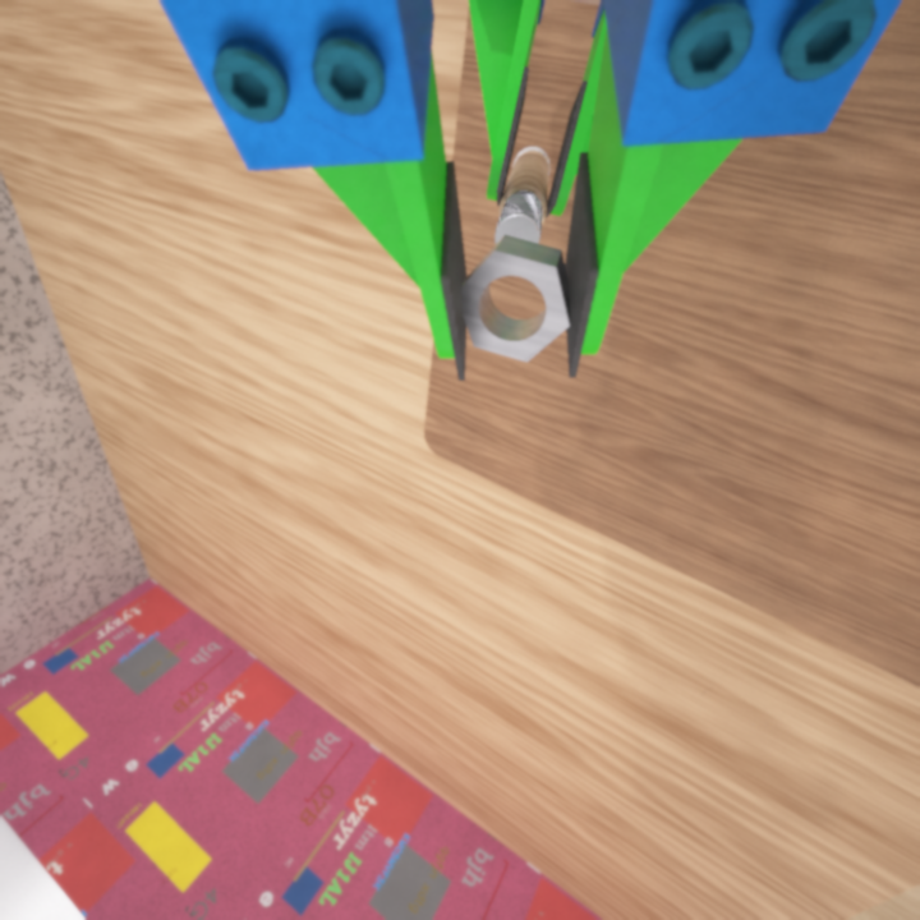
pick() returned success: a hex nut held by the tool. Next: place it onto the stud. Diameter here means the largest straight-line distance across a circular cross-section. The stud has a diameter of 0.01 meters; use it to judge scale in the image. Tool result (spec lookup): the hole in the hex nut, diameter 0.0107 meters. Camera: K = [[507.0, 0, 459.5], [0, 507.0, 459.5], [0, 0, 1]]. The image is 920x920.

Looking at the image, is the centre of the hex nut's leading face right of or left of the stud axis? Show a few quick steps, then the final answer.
Leading end at (520, 289), stud at (517, 238)
Gap along the axis ≈ 29.6 mm
Pushed straight on, it lands at (528, 237)
Its miss has a component of 10.9 px right
Scale that way ≈ 4.69 px/mm
Offset = 10.9 / 4.69 = 2.3 mm
So: Right

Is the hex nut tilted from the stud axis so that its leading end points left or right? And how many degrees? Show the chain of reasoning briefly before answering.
Leading end at (520, 289)
10 mm back along its center line: (510, 313)
If it were straight, that would be at (517, 314)
The difference has a component of 6.8 px left
At about 6.52 px/mm, that's 6.8 / 6.52 = 1.0 mm
Its back end leans asin(1.0 / 10) = 6° that way, so its leading end points right
So: Right, 6°

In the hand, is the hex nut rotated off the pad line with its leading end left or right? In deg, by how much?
Right, 10°

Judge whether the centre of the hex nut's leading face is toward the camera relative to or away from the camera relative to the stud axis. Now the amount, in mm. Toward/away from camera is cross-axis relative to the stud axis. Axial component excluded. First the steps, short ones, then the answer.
Leading end at (520, 289), stud at (517, 238)
Gap along the axis ≈ 29.6 mm
Pushed straight on, it lands at (528, 237)
Its miss has a component of 2.9 px toward the camera
Scale that way ≈ 4.95 px/mm
Offset = 2.9 / 4.95 = 0.6 mm
So: Toward, 0.6 mm
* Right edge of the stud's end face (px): (539, 242)
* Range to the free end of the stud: 11.9 cm
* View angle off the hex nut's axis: 22°
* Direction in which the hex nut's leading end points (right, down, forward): [0.25, -0.62, 0.74]
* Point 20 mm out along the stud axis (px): (510, 271)
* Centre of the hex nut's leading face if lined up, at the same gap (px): (506, 290)
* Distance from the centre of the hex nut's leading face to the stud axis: 2.4 mm
